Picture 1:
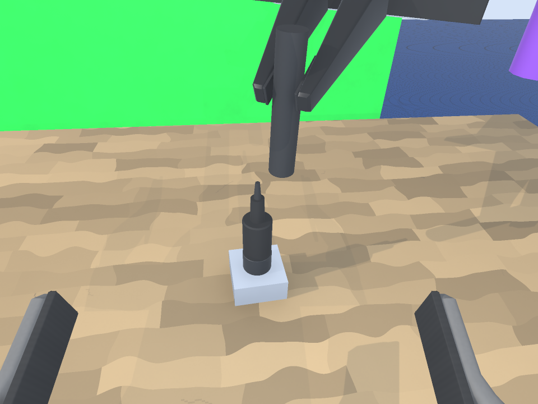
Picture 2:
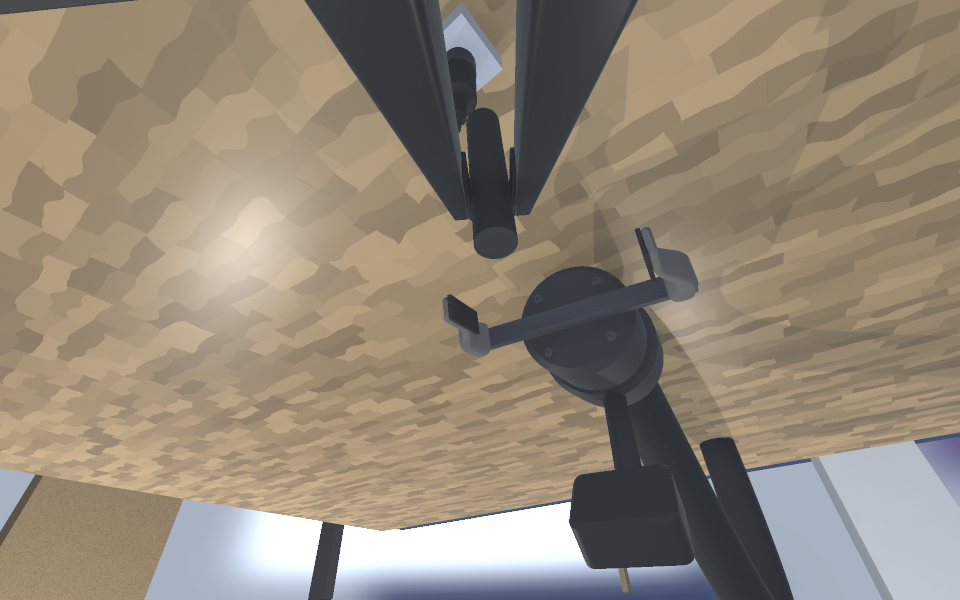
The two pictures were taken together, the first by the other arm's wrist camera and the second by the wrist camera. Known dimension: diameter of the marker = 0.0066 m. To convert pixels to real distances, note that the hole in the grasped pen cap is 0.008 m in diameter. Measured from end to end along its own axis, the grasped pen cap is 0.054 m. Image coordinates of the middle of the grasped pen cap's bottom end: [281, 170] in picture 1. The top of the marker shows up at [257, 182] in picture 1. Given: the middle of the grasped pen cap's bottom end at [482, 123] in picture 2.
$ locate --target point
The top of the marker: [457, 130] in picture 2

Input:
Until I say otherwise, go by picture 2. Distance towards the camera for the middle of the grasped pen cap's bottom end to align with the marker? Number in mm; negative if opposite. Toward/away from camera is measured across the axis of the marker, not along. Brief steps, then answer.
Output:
Picture 2: leading end at [482, 123], marker at [457, 130]
Picture 1: leading end at [281, 170], marker at [257, 182]
Let g be the gap along the axis, d the offset away from picture 2's camera, and s the offset to the right in picture 2
s ≈ 8.1 mm
In picture 2 it looks -2.2 mm out along the axis: 0.49 g + 0.87 d - 0.05 s = -2.2
In picture 1 it looks 4.8 mm out along the axis: 0.82 g - 0.5 d - 0.28 s = 4.8
Solving: g = 5.5 mm, d = -5.1 mm
Answer: -5.1

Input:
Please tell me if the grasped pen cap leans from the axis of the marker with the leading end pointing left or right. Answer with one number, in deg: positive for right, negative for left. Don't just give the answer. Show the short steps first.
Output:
Leading end at [482, 123]
50 mm back along its center line: [494, 232]
If it were straight, that would be at [489, 232]
The difference has a component of 5.7 px right
At about 4.19 px/mm, that's 5.7 / 4.19 = 1.4 mm
Its rear end leans asin(1.4 / 50) = 2° that way, so its leading end points left
Answer: -2

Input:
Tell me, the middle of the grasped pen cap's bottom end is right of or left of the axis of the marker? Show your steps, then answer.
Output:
Leading end at [482, 123], marker at [457, 130]
Gap along the axis ≈ 5.5 mm
Pushed straight on, it lands at [482, 114]
Its miss has a component of 24.6 px right
Scale that way ≈ 3.06 px/mm
Offset = 24.6 / 3.06 = 8.0 mm
Answer: right
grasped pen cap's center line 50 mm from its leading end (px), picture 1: [291, 40]
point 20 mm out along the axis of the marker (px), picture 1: [257, 139]
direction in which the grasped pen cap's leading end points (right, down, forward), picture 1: [-0.05, 0.78, 0.63]
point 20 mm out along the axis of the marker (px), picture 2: [457, 165]
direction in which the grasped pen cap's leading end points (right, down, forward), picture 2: [-0.05, -0.79, 0.61]
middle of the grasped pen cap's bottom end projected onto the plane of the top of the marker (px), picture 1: [280, 182]

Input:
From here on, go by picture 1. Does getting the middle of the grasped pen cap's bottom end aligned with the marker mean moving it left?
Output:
yes
